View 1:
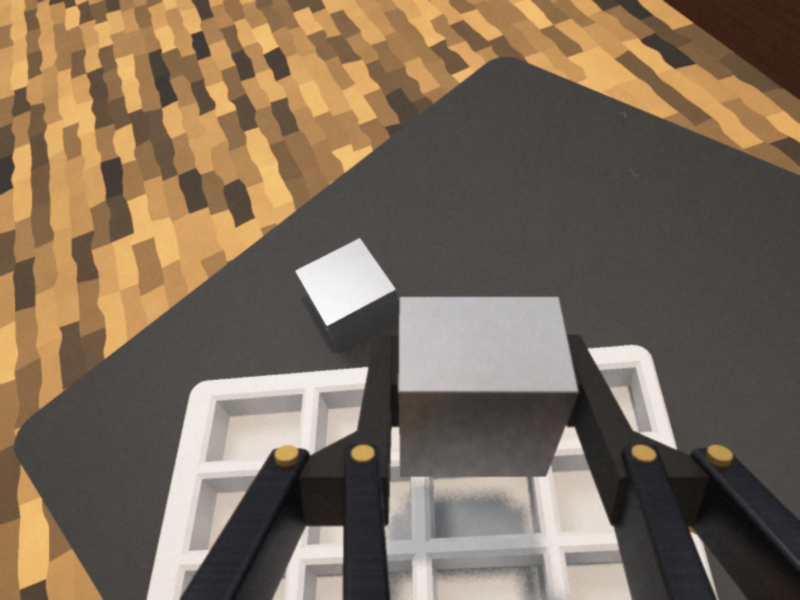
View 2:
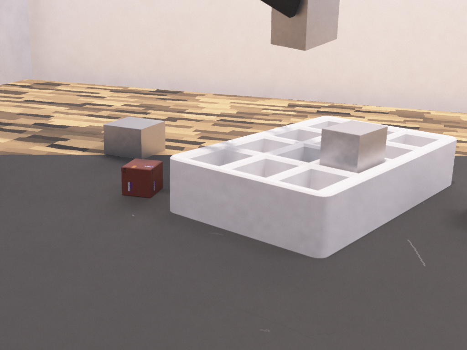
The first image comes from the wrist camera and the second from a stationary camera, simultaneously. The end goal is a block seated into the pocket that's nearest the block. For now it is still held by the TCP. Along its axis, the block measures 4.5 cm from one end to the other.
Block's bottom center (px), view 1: (469, 431)
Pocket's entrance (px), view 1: (482, 495)
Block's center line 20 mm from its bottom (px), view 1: (475, 396)
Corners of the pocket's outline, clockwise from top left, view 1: (428, 462), (531, 455), (541, 531), (430, 537)
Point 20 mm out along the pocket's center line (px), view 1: (479, 478)
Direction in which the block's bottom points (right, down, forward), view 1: [0.00, 0.65, 0.76]
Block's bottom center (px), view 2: (304, 41)
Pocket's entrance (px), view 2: (305, 152)
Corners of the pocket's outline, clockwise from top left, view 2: (271, 153), (304, 143), (338, 150), (308, 161)
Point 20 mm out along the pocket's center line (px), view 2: (307, 126)
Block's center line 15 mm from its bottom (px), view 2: (305, 20)
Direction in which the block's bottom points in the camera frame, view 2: [0.00, 0.90, 0.44]
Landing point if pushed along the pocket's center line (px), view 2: (297, 150)
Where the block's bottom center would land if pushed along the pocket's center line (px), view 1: (483, 513)
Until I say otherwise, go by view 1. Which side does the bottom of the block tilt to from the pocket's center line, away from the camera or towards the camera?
Towards
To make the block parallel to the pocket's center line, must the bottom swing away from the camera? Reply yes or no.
Yes
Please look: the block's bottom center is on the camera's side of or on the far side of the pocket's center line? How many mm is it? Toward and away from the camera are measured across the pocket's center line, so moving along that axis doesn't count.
7 mm to the camera's side
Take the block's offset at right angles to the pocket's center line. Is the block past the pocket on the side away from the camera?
No
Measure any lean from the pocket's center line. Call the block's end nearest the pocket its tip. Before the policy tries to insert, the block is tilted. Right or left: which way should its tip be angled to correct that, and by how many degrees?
Right, 9 degrees
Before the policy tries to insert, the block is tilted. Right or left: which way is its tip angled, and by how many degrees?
Left, 9 degrees
